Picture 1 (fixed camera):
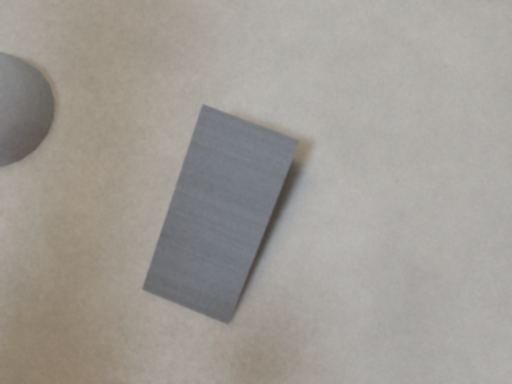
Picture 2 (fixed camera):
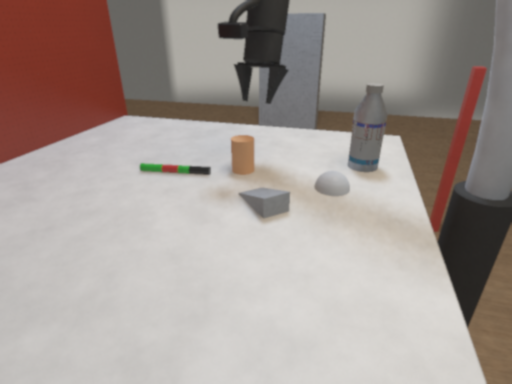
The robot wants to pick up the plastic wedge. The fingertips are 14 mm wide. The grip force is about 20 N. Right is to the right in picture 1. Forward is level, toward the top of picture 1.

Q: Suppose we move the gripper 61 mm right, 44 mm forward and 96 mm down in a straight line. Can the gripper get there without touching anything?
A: No.
